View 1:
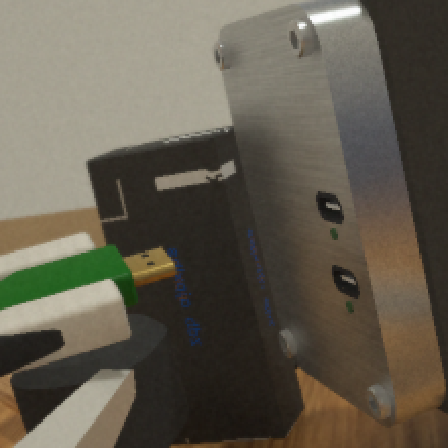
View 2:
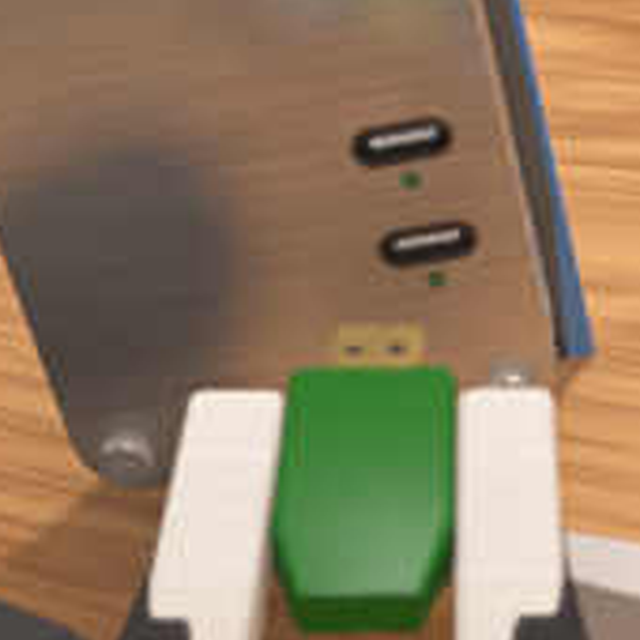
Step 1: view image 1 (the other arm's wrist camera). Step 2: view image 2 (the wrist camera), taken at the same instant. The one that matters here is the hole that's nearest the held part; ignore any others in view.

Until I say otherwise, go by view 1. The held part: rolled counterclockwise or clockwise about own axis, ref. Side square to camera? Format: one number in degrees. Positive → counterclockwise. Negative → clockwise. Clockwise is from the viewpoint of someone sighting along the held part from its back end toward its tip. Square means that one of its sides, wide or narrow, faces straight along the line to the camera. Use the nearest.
-23

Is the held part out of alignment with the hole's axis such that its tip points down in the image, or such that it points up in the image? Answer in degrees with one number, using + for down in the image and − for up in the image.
0

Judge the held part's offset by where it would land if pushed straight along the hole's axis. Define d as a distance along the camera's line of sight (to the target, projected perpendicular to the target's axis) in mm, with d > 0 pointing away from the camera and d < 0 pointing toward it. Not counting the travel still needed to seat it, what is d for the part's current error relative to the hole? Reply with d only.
2.0

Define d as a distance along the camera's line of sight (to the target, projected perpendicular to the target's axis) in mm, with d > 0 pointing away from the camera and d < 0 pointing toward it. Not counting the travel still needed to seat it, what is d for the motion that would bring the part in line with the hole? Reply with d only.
-2.0

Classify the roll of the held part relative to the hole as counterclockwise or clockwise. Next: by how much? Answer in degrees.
Clockwise, 11°

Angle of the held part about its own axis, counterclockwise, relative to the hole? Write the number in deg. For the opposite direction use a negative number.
-11
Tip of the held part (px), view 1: (169, 260)
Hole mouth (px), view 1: (329, 207)
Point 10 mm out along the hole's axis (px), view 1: (272, 224)
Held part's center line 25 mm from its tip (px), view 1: (13, 305)
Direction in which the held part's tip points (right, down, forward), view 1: [0.88, -0.24, 0.40]
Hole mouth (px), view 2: (402, 142)
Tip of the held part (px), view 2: (376, 335)
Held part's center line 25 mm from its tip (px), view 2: (362, 566)
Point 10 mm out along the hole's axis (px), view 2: (399, 201)
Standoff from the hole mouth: 27.0 mm
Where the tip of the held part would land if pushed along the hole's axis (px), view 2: (387, 157)
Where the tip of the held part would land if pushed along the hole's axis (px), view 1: (327, 214)

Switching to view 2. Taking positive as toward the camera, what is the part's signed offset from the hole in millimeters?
-1.8 mm
